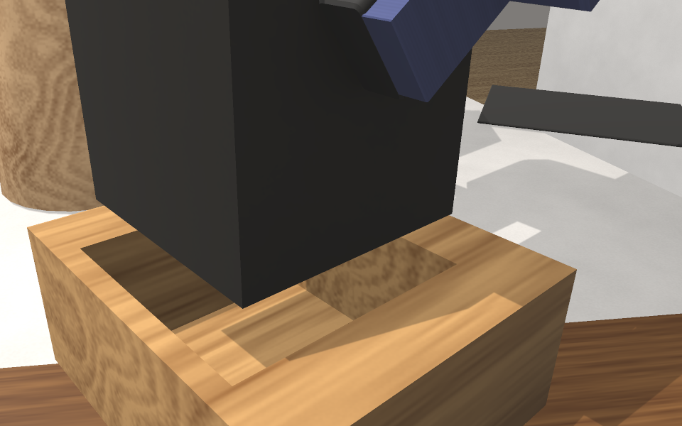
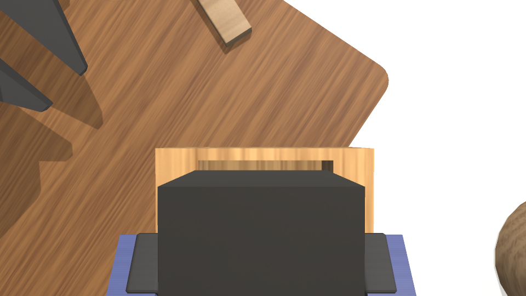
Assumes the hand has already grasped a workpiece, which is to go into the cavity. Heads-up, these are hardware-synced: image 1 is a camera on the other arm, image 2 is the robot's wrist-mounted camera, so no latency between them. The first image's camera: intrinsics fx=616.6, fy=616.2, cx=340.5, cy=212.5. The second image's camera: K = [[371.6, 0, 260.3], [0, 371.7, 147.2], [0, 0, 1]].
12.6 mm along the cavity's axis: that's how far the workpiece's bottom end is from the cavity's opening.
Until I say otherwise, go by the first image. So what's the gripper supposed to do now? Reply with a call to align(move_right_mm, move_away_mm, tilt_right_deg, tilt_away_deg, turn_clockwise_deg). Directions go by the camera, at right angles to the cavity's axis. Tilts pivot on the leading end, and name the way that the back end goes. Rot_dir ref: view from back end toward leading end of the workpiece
align(-1.4, 1.4, 0, 0, 0)

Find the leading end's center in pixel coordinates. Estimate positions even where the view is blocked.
(273,206)

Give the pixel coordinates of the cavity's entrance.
(267,256)

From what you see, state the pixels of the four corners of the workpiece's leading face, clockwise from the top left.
(96,199), (291,146), (452,214), (242,309)

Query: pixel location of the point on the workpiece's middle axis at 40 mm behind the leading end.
(269,5)

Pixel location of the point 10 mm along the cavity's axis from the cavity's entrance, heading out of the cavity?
(266,215)

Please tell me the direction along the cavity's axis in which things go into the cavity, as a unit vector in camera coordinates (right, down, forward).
[-0.03, 0.90, 0.44]

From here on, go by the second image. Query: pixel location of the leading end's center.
(261,235)

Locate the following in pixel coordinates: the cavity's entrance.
(265,227)

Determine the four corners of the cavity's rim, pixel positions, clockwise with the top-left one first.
(198,160), (333,160), (332,294), (198,294)

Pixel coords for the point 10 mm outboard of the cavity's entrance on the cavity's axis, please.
(266,233)

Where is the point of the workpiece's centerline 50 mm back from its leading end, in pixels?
(261,283)

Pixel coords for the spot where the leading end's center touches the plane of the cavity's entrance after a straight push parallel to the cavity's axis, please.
(261,228)

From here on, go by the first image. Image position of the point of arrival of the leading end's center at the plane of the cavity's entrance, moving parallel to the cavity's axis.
(274,259)

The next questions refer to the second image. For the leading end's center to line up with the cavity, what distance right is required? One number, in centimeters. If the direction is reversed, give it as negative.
+0.20

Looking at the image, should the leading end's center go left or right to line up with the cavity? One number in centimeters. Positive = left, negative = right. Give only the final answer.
-0.20
